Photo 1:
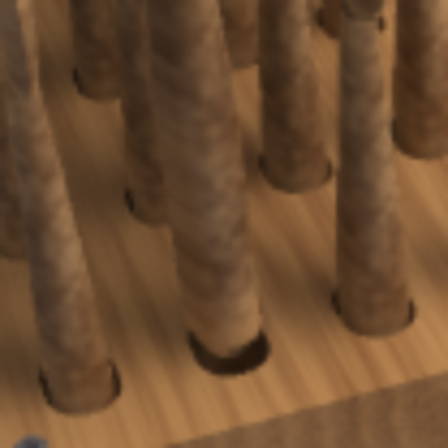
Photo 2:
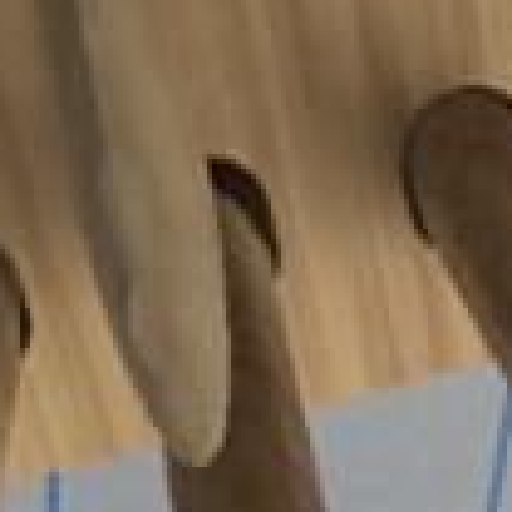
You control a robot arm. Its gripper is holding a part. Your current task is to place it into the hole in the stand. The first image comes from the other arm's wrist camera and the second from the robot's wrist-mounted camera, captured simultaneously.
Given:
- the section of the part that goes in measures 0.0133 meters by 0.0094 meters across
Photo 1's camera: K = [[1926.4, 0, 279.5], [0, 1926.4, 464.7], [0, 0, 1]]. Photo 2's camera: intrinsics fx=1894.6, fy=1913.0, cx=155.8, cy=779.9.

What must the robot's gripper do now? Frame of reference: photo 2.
Turn the part 18 deg clockwise, as seen from its tail end. Then guide it straight in.
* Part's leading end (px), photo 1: (224, 341)
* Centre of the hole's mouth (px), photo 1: (228, 343)
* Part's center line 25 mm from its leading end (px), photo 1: (207, 207)
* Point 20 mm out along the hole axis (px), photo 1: (215, 236)
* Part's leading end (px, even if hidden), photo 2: (204, 239)
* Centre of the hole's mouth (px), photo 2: (211, 241)
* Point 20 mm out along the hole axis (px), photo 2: (229, 348)
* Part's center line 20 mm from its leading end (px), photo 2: (221, 346)
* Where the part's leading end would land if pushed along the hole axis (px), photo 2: (204, 238)
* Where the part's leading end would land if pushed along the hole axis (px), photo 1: (224, 342)
